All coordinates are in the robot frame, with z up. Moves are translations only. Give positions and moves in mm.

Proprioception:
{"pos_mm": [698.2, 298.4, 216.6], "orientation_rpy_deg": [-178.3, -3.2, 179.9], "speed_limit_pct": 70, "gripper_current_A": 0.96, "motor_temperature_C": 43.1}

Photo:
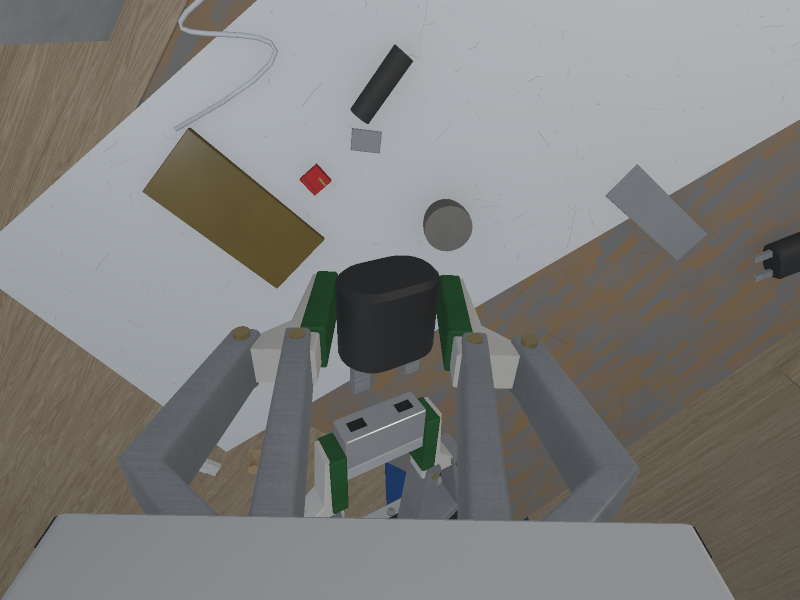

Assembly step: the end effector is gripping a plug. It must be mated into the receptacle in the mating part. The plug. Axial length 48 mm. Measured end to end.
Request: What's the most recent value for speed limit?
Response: 70%
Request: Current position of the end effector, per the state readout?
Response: [698.2, 298.4, 216.6]
